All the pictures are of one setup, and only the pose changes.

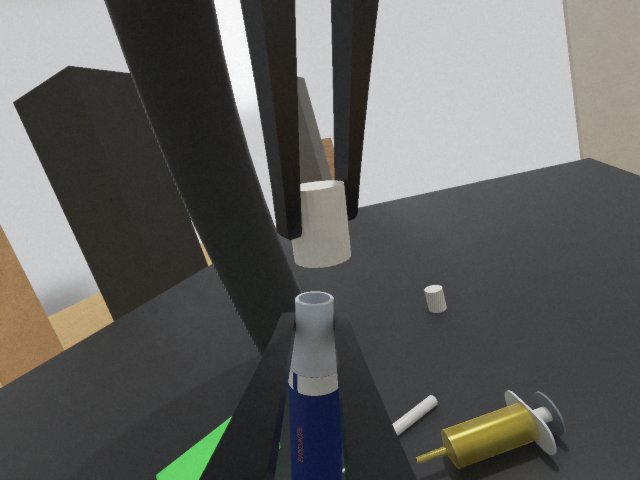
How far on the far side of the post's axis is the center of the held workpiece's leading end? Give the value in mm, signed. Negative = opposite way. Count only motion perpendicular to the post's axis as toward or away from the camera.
-5

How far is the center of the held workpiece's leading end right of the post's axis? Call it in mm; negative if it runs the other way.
4

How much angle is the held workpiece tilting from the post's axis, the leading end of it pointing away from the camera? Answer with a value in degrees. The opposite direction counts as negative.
5

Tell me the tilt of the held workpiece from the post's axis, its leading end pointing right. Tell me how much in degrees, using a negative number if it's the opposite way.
6
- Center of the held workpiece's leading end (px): [322, 257]

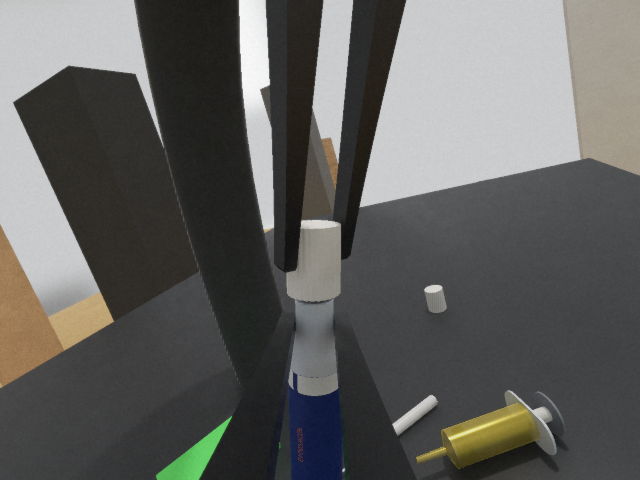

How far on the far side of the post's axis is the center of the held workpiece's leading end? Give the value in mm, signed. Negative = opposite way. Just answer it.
0

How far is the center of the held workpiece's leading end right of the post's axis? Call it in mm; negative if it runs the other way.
0

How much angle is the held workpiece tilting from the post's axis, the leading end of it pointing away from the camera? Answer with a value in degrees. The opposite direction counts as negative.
0

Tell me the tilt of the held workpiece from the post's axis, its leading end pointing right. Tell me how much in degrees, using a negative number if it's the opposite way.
0
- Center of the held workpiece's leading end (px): [313, 291]

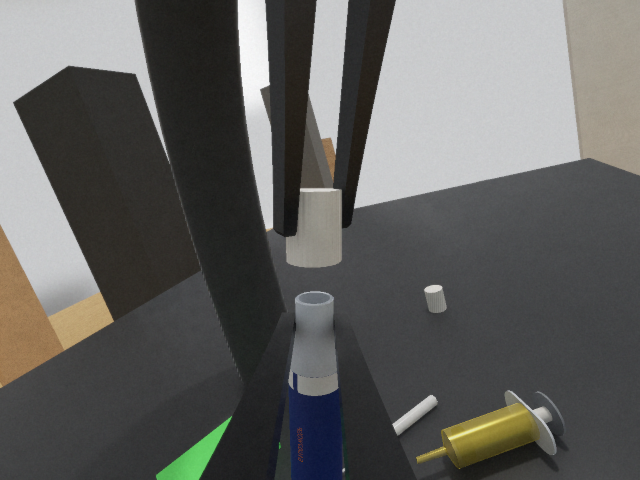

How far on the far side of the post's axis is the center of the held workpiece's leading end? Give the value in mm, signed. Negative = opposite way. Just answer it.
0

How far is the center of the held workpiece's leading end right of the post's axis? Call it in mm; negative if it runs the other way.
0

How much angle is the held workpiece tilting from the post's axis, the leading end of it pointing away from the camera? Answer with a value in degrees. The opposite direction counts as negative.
0

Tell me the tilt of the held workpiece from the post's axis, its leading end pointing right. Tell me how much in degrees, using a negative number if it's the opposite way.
0
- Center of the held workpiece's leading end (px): [313, 260]

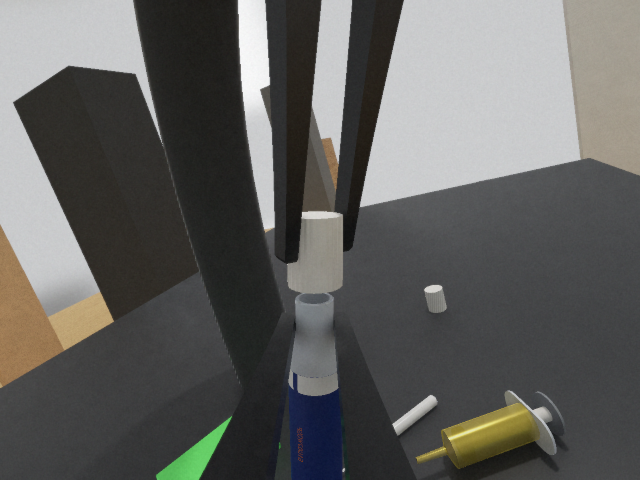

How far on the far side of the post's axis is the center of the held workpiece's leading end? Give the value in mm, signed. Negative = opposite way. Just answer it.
-2

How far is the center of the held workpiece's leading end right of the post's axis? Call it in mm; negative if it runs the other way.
0

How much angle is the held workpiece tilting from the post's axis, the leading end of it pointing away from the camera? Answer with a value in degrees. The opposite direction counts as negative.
0

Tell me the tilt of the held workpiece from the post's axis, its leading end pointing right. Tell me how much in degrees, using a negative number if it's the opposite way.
0
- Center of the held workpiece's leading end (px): [315, 284]

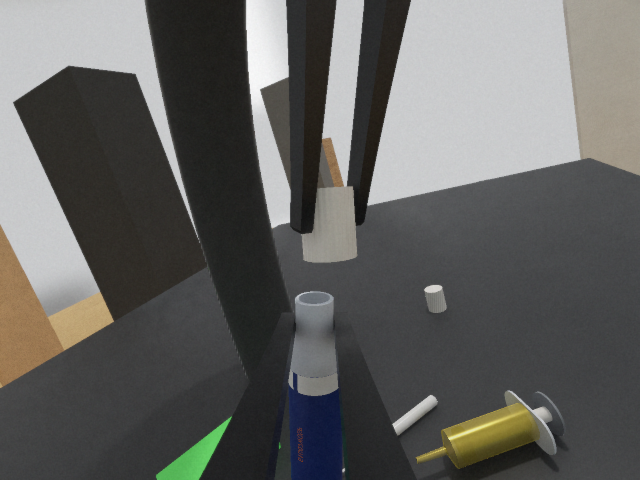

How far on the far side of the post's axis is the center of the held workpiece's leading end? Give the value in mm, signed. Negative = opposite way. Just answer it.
3

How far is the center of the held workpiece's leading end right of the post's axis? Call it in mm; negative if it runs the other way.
7

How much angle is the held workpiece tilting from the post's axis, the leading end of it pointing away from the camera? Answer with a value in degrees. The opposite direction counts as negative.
-5

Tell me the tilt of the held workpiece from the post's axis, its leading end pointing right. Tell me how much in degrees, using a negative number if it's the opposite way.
4
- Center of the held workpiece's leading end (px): [330, 257]

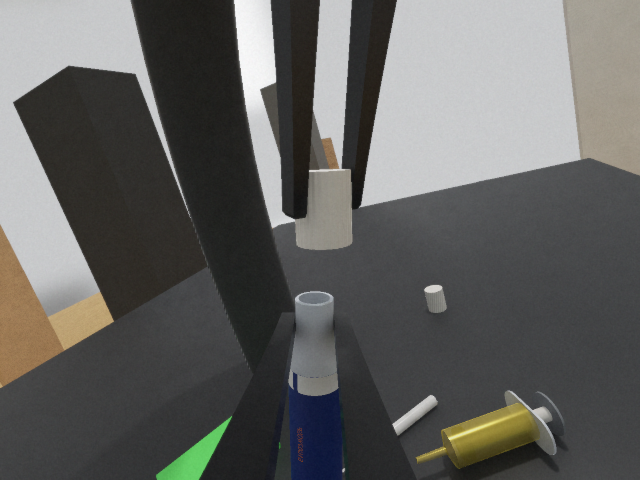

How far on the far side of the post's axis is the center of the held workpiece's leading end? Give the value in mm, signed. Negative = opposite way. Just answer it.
-2

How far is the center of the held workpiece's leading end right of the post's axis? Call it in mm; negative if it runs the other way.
4

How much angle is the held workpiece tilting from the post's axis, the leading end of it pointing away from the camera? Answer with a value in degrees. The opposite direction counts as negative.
2

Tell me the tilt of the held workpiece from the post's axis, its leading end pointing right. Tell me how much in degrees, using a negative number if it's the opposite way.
2
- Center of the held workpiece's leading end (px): [324, 242]

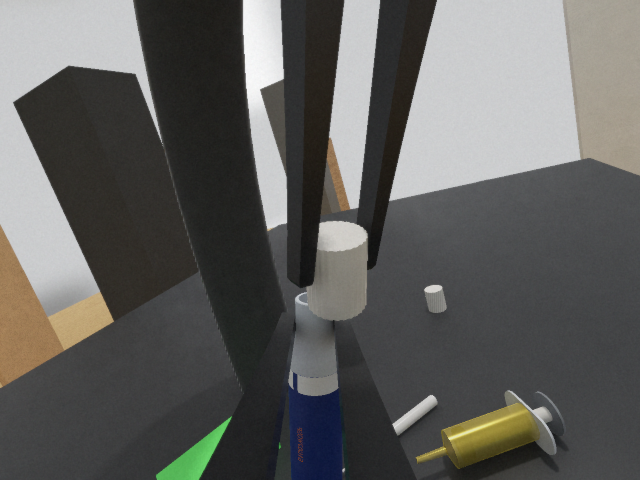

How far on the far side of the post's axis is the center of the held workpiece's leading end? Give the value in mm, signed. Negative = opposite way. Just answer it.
-12

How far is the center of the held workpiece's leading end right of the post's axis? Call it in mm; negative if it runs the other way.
9

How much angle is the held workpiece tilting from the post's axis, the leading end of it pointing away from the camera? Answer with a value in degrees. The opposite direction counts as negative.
17

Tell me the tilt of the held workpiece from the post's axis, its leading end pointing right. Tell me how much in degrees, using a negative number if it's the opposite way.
2
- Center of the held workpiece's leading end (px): [337, 300]

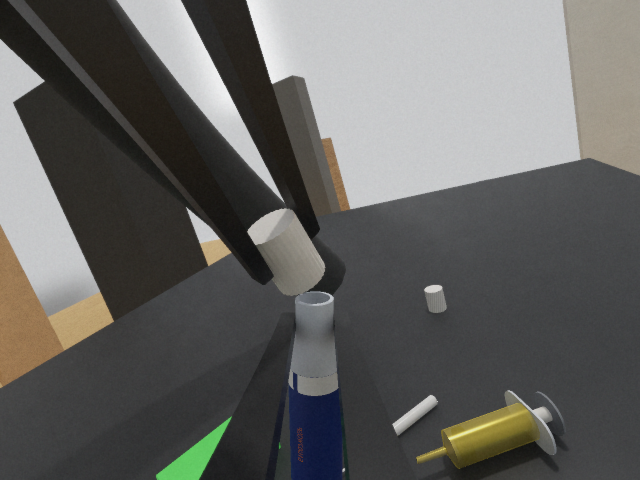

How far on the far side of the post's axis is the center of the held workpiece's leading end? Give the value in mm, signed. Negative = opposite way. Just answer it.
7

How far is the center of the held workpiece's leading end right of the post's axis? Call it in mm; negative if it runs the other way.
-5

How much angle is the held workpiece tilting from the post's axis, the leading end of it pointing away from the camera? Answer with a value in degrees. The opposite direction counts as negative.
22

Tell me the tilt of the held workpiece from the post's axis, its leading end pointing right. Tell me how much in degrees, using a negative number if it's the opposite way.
25
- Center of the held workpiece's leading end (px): [301, 276]
